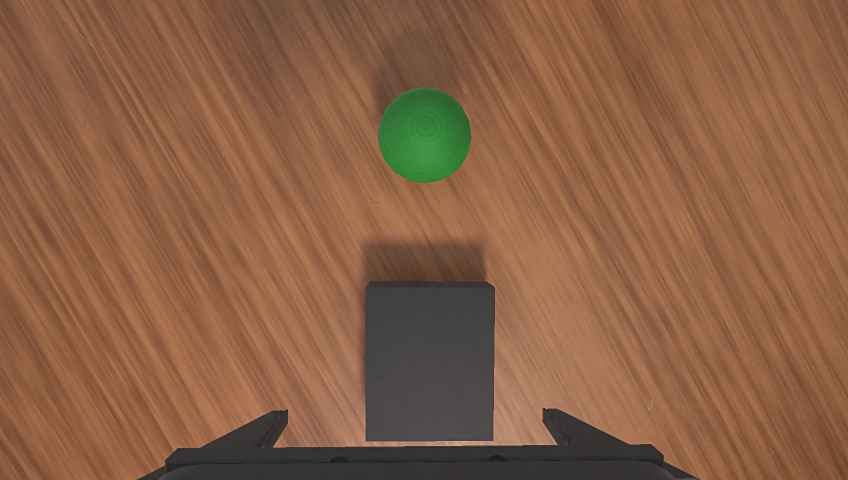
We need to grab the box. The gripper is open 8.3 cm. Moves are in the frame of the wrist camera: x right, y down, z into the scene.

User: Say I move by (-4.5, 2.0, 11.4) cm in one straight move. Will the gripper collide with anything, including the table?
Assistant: Yes.

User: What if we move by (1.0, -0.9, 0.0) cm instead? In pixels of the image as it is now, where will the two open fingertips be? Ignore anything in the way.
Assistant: (320, 388) and (573, 386)

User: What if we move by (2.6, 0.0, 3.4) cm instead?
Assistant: (380, 382) and (584, 381)

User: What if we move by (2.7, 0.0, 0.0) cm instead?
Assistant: (372, 416) and (625, 414)
